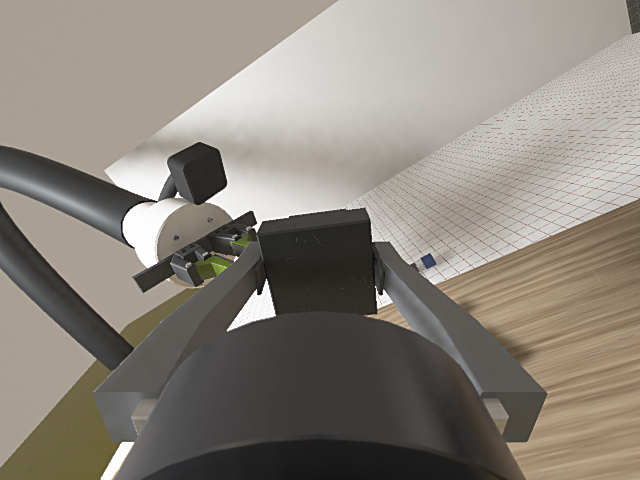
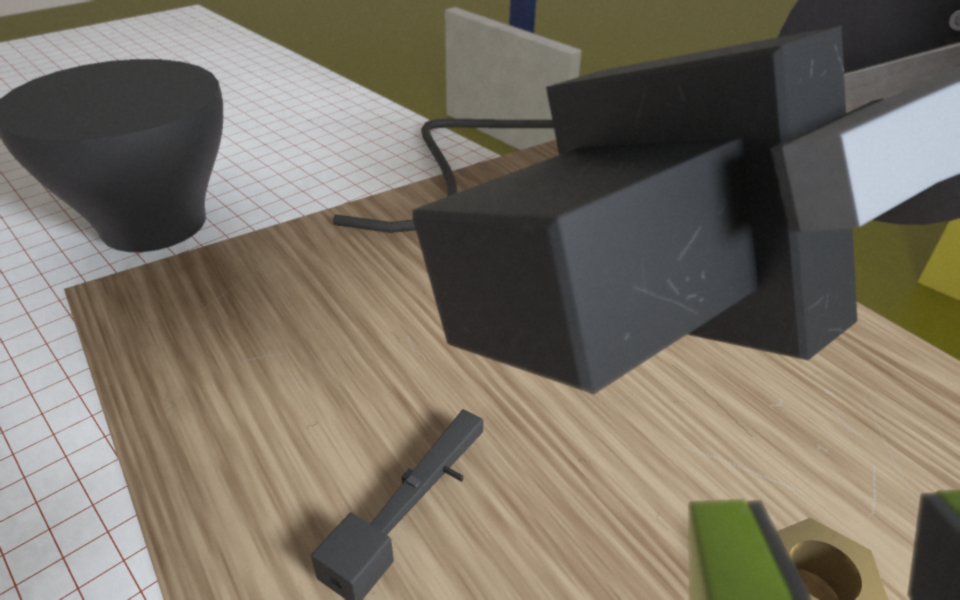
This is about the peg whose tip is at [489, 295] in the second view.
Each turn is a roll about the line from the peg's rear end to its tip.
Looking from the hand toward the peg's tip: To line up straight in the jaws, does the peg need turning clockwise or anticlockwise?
Clockwise
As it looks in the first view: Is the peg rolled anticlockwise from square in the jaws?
Yes
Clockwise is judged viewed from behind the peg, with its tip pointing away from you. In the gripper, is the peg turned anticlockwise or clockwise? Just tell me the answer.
Anticlockwise
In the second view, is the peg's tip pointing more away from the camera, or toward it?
Toward
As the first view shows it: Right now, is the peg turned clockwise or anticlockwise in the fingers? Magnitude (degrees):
7.8° anticlockwise
